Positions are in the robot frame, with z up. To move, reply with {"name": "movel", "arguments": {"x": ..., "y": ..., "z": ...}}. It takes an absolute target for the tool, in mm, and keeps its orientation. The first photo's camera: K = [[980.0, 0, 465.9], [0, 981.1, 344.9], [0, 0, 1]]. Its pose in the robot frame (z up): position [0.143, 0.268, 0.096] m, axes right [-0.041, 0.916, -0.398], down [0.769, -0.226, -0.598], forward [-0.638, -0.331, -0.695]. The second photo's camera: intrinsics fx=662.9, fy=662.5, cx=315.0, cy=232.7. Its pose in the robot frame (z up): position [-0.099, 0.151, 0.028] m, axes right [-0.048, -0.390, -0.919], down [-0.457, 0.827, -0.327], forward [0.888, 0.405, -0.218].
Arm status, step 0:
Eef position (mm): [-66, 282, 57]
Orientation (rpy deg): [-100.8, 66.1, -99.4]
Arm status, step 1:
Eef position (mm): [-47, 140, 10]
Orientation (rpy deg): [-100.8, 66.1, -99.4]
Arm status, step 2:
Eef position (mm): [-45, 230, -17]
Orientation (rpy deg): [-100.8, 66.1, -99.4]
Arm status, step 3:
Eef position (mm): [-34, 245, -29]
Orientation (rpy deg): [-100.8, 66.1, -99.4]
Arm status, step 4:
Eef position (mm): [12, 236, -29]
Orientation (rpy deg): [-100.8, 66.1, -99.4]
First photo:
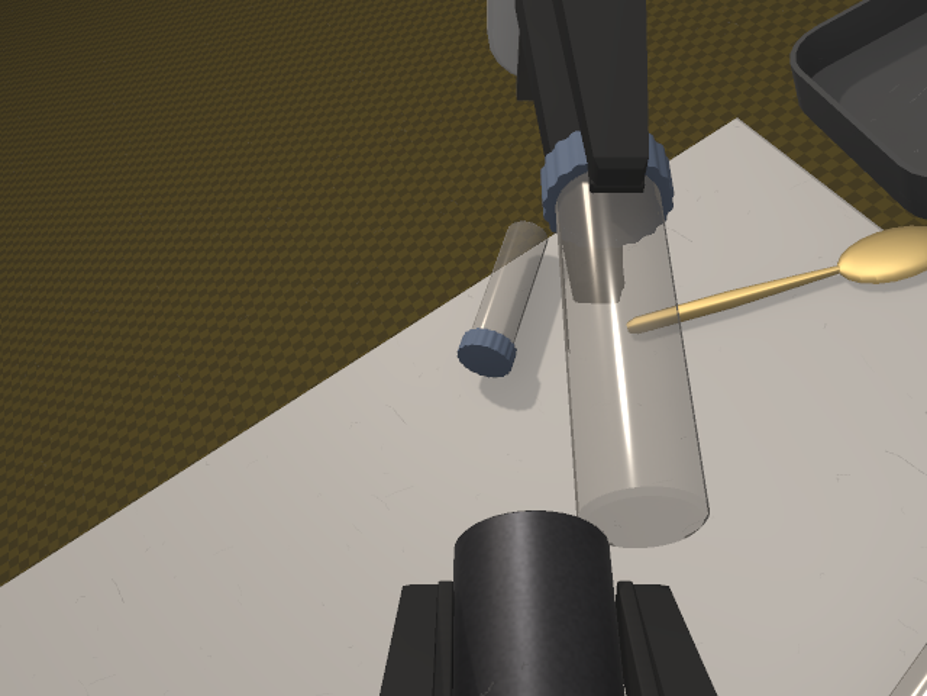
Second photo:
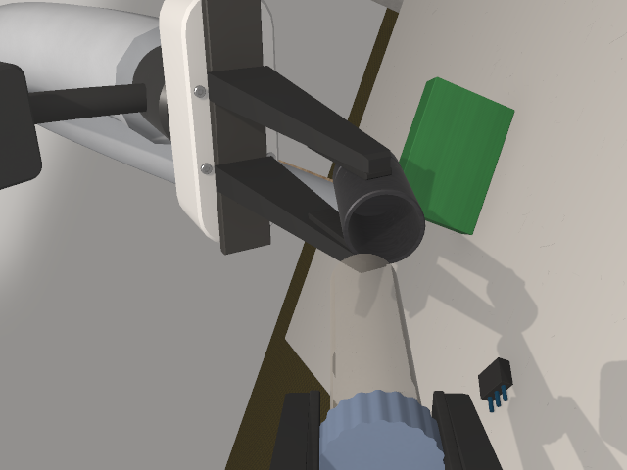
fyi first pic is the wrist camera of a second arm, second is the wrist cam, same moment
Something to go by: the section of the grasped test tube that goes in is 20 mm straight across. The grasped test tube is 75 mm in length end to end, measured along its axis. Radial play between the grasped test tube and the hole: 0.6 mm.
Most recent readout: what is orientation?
[-100.8, 66.1, -99.4]
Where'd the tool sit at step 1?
[-47, 140, 10]
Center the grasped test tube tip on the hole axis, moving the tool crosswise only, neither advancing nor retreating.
{"name": "movel", "arguments": {"x": 13, "y": 218, "z": -28}}
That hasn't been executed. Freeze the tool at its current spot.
{"name": "movel", "arguments": {"x": 12, "y": 236, "z": -29}}
